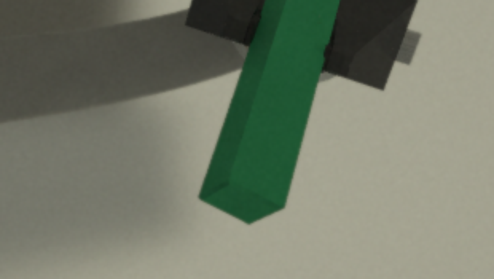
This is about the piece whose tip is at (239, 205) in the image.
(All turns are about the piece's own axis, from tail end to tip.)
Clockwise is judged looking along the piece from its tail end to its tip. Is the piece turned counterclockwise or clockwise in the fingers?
counterclockwise
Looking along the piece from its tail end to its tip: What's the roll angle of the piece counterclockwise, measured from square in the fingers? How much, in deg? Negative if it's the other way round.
23
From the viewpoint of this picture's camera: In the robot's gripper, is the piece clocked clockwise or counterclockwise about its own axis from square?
clockwise
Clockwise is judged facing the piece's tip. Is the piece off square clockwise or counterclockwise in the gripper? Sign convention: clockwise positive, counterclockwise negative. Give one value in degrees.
23
